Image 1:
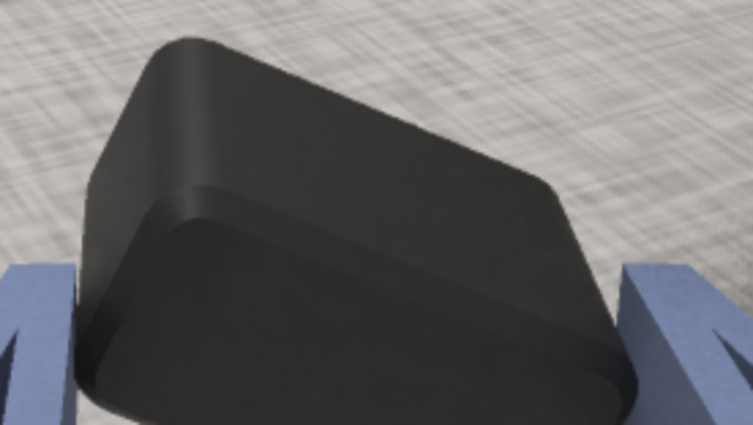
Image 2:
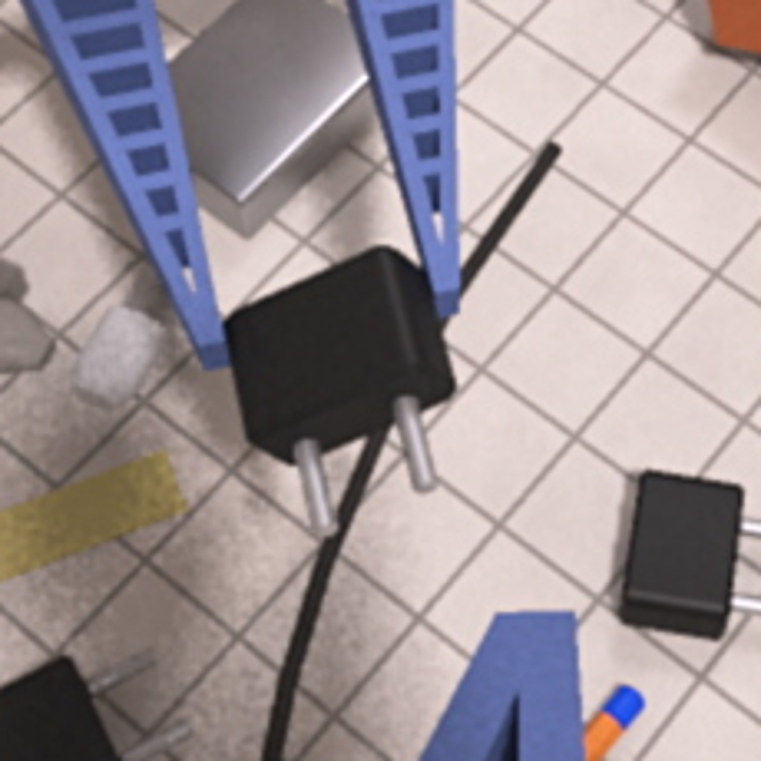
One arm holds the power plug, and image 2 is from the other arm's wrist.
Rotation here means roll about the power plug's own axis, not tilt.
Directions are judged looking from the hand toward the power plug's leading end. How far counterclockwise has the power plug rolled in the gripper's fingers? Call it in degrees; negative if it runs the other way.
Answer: -24
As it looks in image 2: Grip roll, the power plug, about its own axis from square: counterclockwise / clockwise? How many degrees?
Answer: counterclockwise, 24 deg
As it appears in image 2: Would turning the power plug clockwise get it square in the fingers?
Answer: yes
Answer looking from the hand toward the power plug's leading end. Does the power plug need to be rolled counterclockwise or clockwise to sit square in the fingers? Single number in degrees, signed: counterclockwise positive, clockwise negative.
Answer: +24
